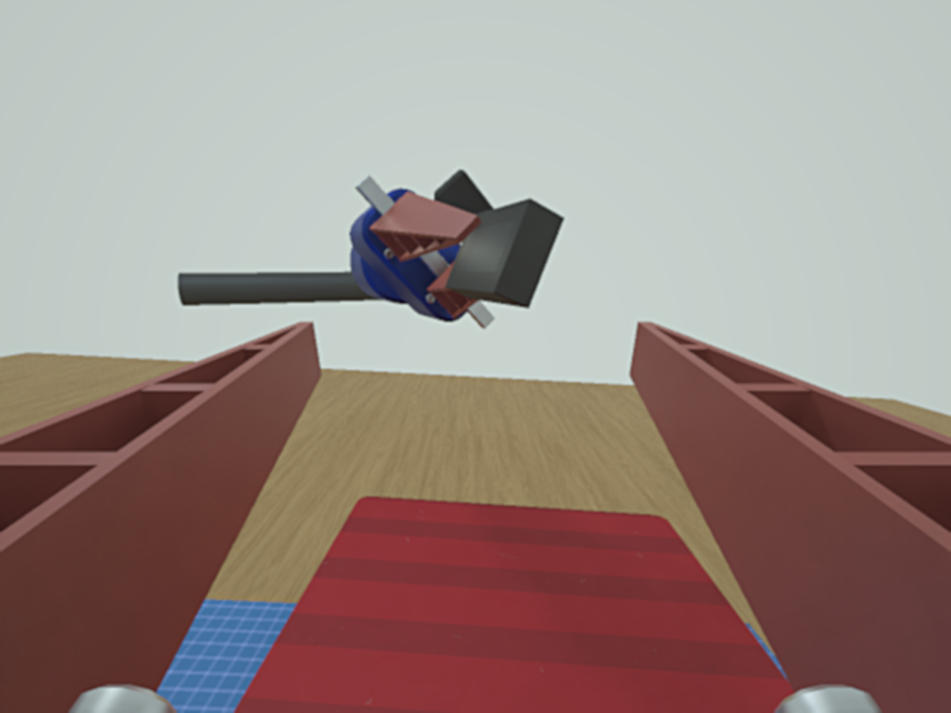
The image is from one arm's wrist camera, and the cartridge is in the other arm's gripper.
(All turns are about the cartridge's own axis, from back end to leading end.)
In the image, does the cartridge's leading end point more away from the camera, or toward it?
Toward
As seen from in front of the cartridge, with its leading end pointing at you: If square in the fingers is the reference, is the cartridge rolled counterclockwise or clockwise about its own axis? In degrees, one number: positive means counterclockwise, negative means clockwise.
23.7
